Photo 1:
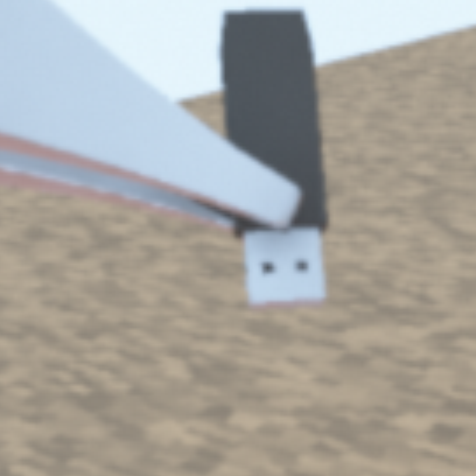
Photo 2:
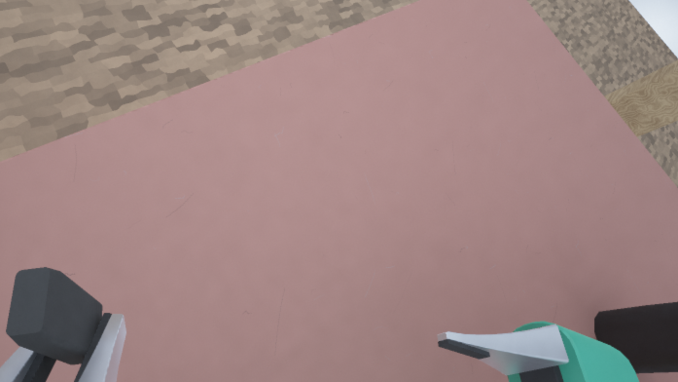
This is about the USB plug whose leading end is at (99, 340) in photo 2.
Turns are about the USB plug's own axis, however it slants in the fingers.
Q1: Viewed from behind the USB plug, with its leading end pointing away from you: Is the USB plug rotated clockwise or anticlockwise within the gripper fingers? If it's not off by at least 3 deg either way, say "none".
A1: Anticlockwise
